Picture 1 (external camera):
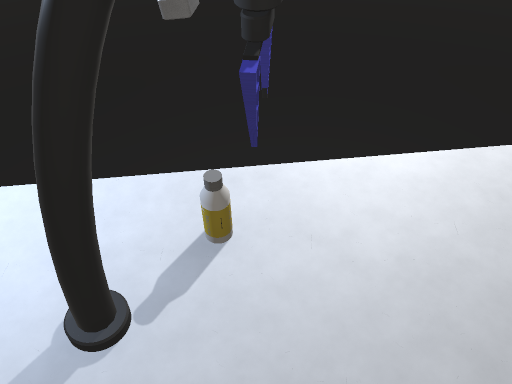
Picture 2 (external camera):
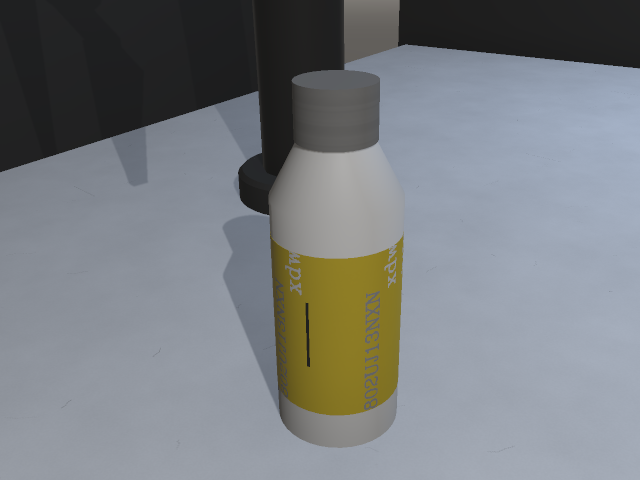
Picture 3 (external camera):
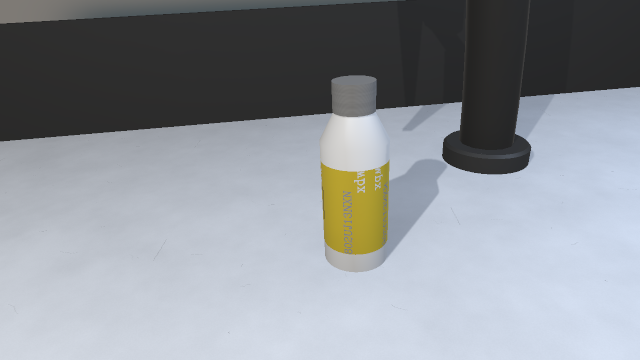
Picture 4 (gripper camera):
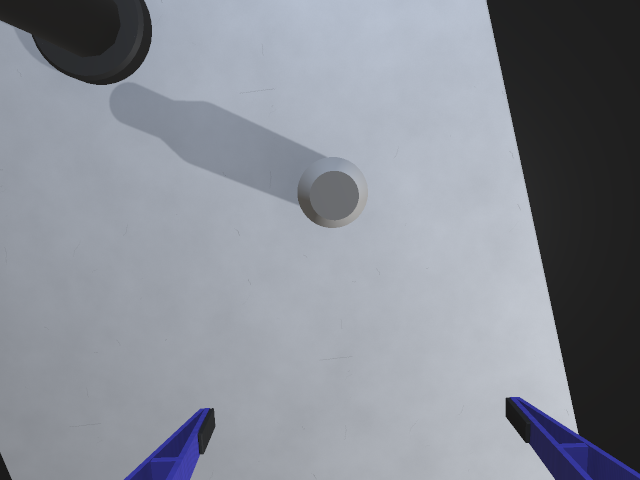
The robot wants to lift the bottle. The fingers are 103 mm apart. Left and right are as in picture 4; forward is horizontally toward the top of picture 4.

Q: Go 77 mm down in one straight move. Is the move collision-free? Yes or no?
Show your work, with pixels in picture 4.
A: Path of the gripper's tip: [359, 411] to [347, 333]
Height above the table: 234 mm to 157 mm
Nothing is in the way.
Answer: Yes
